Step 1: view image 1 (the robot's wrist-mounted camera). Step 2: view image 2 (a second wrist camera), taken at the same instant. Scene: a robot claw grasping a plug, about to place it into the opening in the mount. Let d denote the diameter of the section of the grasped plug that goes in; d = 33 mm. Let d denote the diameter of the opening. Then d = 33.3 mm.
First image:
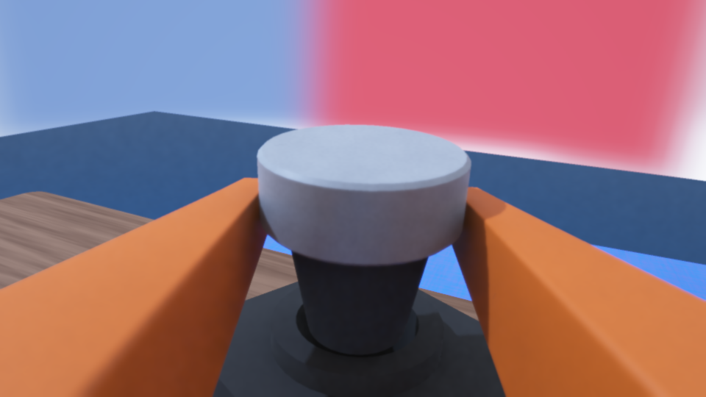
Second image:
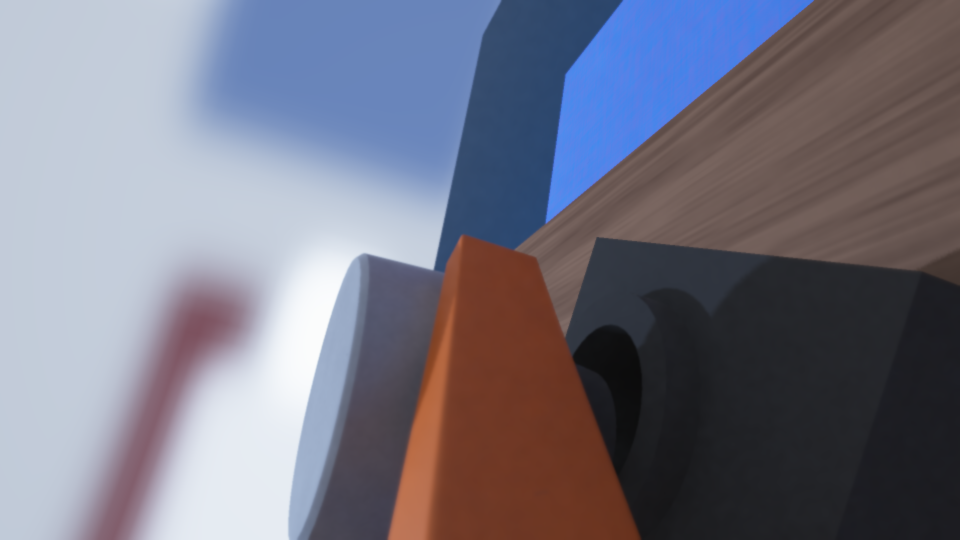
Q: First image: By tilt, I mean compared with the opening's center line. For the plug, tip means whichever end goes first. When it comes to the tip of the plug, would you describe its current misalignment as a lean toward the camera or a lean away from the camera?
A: Away
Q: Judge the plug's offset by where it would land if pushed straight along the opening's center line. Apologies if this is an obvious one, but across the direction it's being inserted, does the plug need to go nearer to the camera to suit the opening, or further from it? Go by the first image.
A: further
